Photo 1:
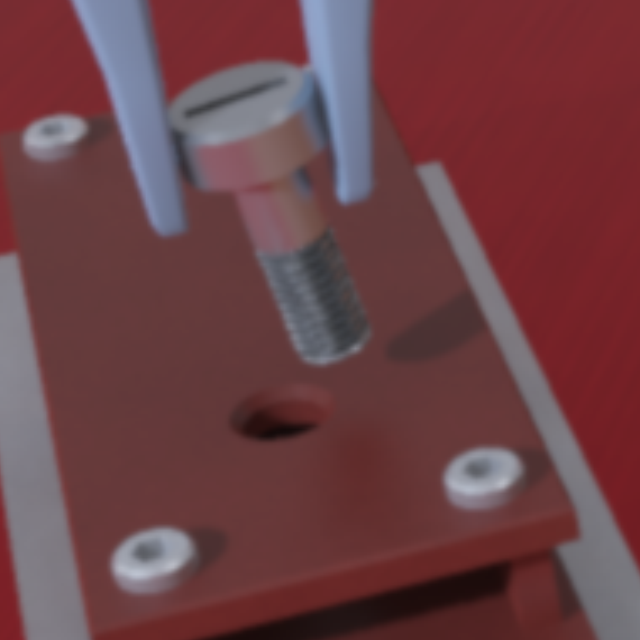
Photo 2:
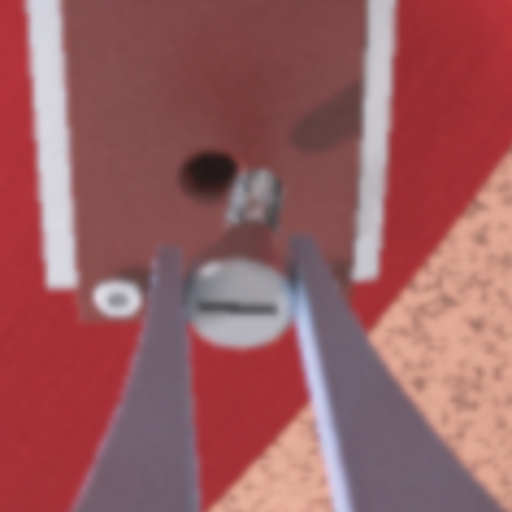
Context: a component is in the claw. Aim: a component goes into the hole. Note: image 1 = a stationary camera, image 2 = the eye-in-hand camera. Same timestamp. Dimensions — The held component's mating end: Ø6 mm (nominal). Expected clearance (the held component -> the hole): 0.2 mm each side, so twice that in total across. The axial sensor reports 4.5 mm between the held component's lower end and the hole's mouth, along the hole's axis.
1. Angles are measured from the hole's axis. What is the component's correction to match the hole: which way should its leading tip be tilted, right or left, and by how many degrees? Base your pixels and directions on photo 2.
Left, 8 degrees
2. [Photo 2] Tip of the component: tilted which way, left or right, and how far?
8° to the right
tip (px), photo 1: (336, 343)
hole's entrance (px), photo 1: (282, 412)
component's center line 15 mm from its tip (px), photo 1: (269, 181)
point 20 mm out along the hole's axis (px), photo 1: (229, 186)
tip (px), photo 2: (258, 189)
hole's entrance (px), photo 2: (213, 176)
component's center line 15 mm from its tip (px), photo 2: (245, 265)
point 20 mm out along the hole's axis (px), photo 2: (216, 276)
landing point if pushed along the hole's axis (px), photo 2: (256, 169)
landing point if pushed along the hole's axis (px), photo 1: (346, 391)
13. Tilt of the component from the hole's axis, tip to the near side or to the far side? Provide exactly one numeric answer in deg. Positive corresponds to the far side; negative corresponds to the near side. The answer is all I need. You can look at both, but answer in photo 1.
1
